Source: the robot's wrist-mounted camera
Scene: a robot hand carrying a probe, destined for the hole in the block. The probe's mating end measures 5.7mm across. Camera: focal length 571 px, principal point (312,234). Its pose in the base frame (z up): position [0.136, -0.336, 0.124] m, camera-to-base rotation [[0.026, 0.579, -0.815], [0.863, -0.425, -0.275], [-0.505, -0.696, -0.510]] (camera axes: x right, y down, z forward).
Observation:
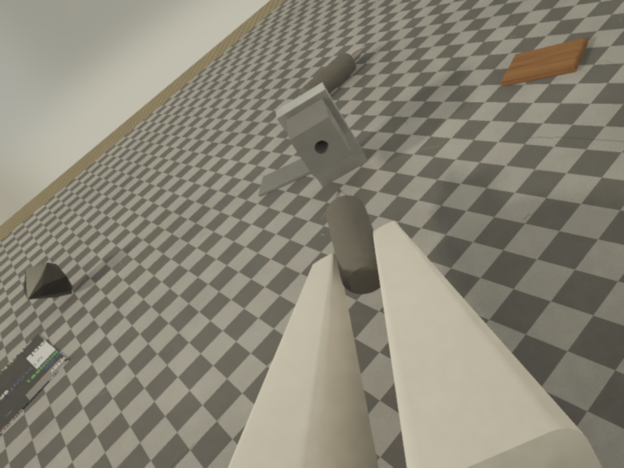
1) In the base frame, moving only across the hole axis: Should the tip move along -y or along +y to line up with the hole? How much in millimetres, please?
-y, 1.0 mm
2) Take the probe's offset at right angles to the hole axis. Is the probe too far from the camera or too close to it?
Too far from the camera, by 2.8 mm.
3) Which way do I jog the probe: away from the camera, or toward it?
toward
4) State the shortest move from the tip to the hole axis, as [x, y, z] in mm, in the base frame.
[0.1, -1.0, 3.1]
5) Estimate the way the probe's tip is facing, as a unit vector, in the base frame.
[-1.00, -0.09, 0.00]
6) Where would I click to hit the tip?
(339,189)
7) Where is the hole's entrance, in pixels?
(321,147)
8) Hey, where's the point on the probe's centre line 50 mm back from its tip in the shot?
(363,271)
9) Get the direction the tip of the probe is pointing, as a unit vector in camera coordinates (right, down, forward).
[-0.10, -0.54, 0.84]
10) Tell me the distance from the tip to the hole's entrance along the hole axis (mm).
32.8 mm
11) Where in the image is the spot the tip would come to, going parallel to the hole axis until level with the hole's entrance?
(327,151)
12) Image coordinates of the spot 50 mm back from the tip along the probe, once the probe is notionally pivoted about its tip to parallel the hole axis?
(363,271)
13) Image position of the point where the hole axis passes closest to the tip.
(332,184)
